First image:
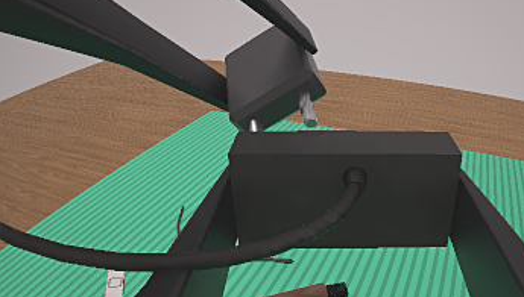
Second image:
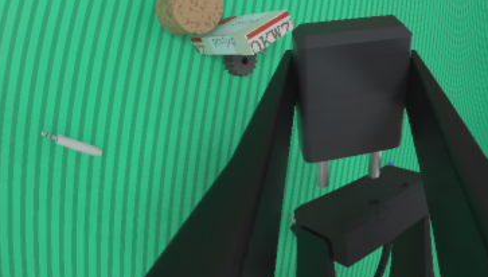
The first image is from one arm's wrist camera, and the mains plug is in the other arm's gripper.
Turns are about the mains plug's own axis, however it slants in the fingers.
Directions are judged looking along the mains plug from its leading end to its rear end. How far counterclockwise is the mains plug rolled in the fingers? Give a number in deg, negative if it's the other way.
-15
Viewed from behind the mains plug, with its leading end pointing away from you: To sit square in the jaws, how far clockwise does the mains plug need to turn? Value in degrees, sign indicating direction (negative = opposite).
15
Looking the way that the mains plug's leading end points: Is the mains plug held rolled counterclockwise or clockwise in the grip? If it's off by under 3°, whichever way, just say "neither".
counterclockwise
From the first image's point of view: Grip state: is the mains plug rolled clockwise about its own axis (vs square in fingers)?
yes
